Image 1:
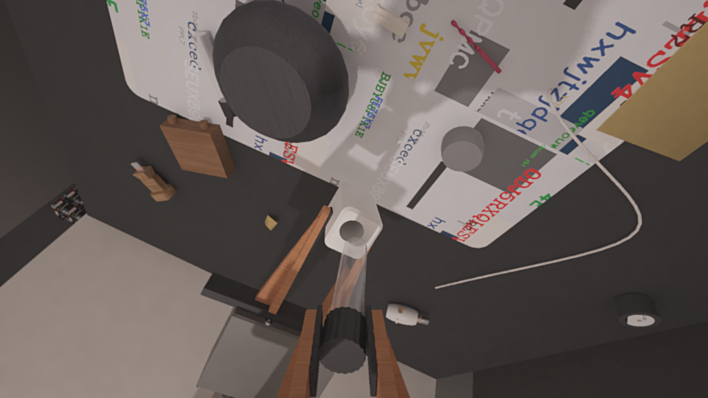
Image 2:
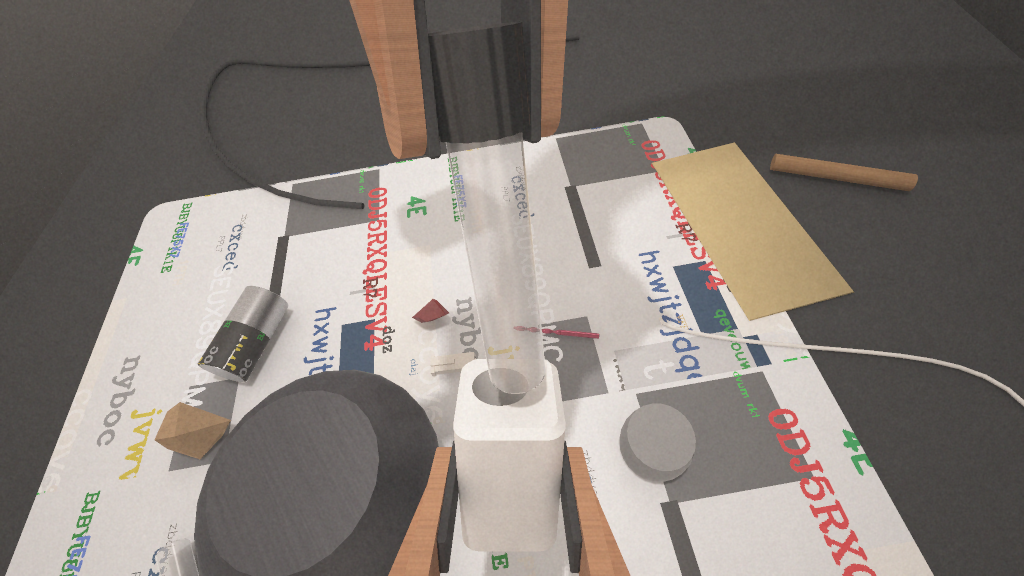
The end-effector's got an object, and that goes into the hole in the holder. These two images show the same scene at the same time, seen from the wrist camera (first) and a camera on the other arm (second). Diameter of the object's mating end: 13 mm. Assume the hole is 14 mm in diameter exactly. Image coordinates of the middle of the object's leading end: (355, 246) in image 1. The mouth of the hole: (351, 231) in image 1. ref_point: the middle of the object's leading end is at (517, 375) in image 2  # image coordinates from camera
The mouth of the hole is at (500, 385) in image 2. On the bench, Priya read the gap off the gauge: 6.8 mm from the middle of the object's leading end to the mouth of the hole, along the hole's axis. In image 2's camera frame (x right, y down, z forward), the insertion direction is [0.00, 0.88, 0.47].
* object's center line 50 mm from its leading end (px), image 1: (347, 312)
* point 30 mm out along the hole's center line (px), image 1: (355, 262)
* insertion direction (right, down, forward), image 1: [-0.06, -0.37, 0.93]
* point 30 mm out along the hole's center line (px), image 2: (498, 278)
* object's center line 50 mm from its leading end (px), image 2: (487, 163)
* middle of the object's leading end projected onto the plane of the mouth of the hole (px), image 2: (517, 397)
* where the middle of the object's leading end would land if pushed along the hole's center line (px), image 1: (354, 240)
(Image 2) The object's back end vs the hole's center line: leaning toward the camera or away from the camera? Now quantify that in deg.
toward, 3.5 deg
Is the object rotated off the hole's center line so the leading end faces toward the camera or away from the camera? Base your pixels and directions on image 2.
away
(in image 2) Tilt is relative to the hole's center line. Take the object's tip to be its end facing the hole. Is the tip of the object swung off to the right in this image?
Yes.
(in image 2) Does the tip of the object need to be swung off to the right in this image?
No.
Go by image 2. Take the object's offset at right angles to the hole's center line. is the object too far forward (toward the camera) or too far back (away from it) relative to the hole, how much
too far forward, 4.3 mm
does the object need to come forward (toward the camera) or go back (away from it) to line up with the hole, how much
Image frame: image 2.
back, 4.3 mm
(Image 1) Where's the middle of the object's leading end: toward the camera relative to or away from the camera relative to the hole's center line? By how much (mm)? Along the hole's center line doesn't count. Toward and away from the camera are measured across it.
away, 5.9 mm
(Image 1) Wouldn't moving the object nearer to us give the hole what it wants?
Yes
